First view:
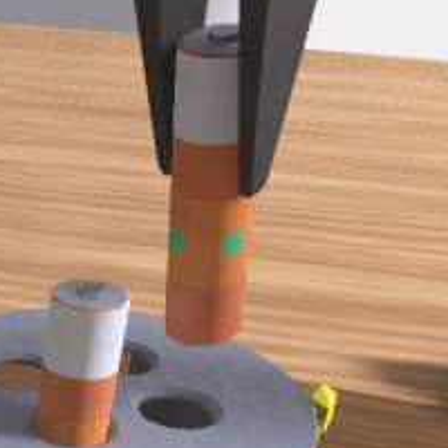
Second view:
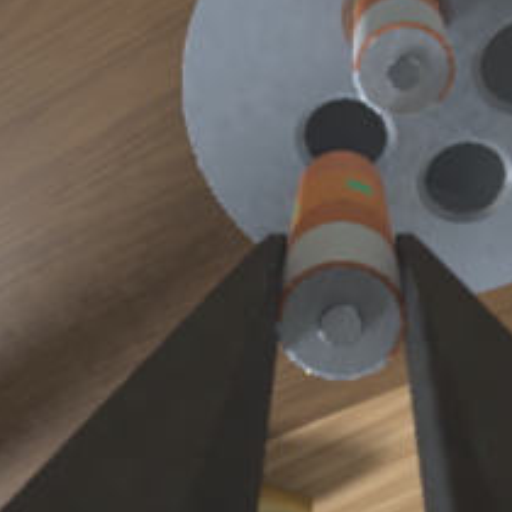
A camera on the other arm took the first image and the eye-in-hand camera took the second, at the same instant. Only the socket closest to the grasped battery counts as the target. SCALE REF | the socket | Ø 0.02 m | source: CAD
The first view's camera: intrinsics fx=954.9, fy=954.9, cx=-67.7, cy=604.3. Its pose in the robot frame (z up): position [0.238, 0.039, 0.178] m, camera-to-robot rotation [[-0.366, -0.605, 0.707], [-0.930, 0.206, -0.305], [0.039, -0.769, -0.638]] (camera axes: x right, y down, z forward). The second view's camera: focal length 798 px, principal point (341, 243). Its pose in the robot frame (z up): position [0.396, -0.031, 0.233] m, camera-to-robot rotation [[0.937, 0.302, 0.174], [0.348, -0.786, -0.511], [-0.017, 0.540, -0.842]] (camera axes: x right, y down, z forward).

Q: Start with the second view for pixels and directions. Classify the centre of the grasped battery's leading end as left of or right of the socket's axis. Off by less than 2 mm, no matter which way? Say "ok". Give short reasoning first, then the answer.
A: Tip at (341, 192), socket at (345, 139)
Gap along the axis ≈ 21.7 mm
Pushed straight in, it lands at (342, 148)
Its miss has a component of 2.5 px left
Scale that way ≈ 4.21 px/mm
Offset = 2.5 / 4.21 = 0.6 mm
Answer: ok
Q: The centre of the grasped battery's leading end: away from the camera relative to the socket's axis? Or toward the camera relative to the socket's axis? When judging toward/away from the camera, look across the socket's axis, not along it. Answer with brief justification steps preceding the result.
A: The second view: tip at (341, 192), socket at (345, 139)
The first view: tip at (202, 326), socket at (177, 406)
Let g be the gap along the axis, d the offset away from the second view's camera, and s the offset to the right in the second view
s ≈ -0.6 mm
In the second view it looks 11.2 mm out along the axis: 0.43 g + 0.9 d = 11.2
In the first view it looks 20.1 mm out along the axis: 0.9 g + 0.37 d + 0.24 s = 20.1
Solving: g = 21.6 mm, d = 2.1 mm
Answer: away
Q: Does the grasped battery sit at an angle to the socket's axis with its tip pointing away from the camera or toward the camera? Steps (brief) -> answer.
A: If it were straight, the grasped battery would be seen about 29° from end-on
It's seen about 16° from end-on
Its back end leans 29 - 16 = 13° toward the camera, so its tip points away from the camera
Answer: away
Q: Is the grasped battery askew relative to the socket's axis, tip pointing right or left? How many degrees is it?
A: left, 1 degree
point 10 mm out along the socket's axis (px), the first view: (185, 371)
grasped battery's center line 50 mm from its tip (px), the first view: (218, 117)
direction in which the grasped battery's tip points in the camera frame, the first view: [0.14, 0.67, 0.73]
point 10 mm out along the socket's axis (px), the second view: (345, 158)
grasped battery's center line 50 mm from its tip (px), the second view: (341, 281)
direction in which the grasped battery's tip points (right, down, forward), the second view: [0.00, -0.34, 0.94]
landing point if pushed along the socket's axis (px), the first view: (184, 405)
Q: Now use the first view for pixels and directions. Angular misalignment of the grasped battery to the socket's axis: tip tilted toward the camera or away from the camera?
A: away
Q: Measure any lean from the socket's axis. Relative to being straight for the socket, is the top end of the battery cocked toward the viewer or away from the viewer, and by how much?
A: Toward the viewer, 11°
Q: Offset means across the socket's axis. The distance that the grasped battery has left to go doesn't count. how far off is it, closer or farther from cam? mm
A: farther, 1.5 mm
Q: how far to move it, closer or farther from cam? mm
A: closer, 1.5 mm
